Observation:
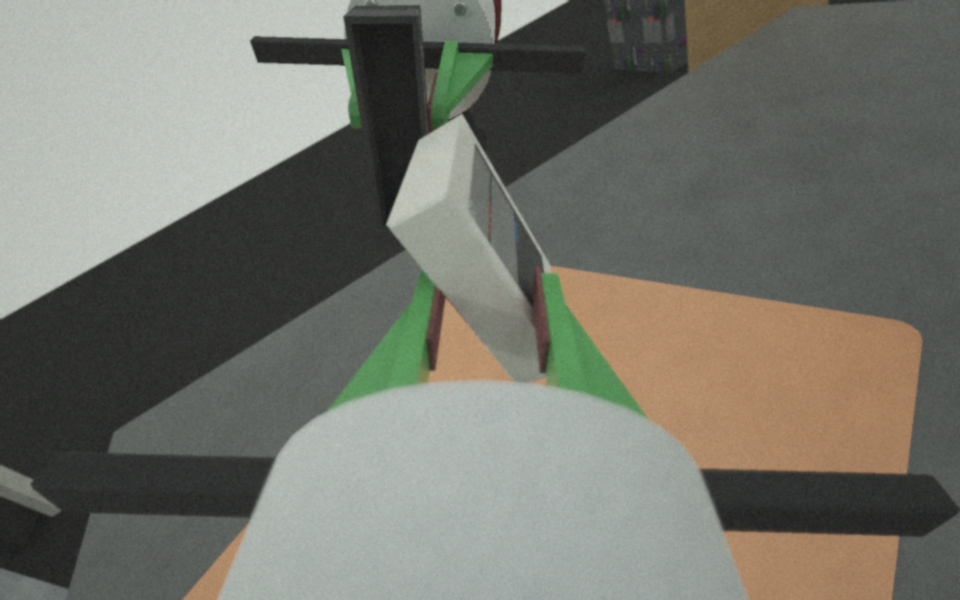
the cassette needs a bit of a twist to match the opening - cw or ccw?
cw
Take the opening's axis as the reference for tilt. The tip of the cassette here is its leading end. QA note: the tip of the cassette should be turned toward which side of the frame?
Left
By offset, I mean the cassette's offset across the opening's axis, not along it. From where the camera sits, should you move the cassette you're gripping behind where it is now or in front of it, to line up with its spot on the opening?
In front
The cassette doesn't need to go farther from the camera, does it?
No, it doesn't.
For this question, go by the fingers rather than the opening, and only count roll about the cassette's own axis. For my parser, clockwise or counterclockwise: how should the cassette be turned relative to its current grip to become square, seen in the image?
clockwise
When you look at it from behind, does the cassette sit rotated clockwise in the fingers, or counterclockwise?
counterclockwise
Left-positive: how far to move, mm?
28.5 mm
